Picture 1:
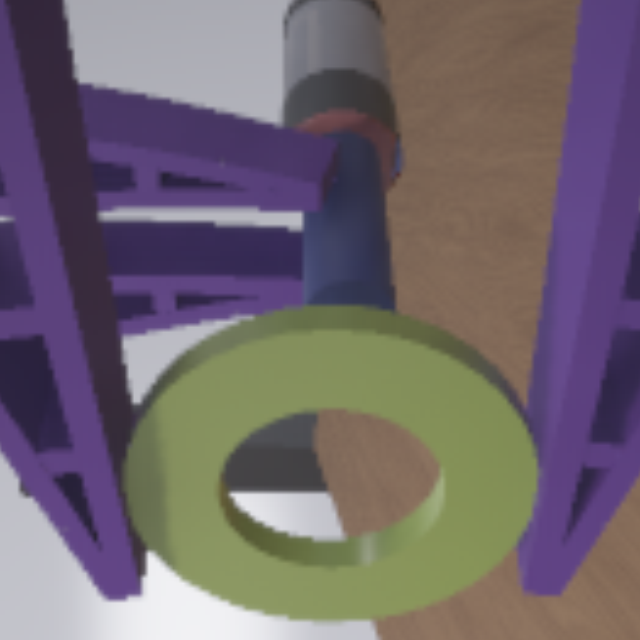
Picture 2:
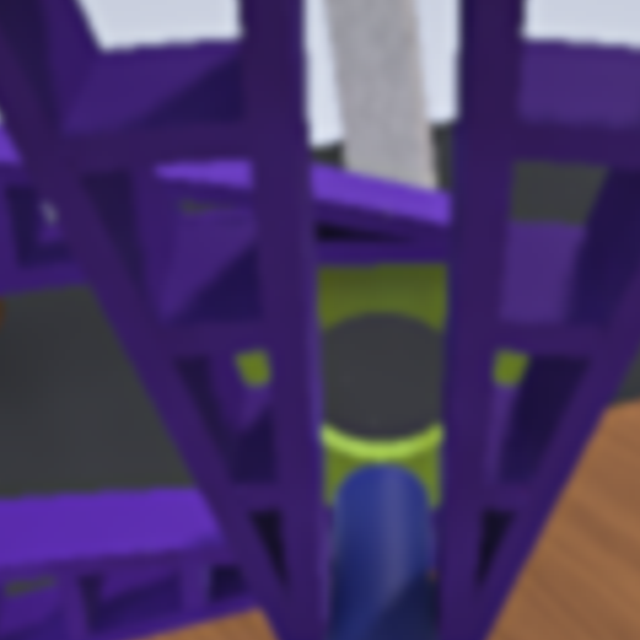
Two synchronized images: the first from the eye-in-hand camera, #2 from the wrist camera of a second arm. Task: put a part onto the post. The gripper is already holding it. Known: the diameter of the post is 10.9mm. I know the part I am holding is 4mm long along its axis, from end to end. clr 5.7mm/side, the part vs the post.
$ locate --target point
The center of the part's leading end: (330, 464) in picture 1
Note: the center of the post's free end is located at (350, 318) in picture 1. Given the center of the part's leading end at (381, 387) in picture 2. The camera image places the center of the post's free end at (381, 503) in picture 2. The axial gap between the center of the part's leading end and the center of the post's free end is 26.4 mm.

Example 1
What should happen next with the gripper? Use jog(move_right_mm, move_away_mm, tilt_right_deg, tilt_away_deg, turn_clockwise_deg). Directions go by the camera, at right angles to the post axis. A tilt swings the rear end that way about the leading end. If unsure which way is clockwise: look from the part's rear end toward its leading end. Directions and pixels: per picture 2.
jog(0.0, 2.6, 0, 0, 0)
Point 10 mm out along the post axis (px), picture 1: (352, 368)
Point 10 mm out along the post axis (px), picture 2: (381, 462)
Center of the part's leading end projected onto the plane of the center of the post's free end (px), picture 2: (381, 484)
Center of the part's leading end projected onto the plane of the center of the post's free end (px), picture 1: (327, 318)
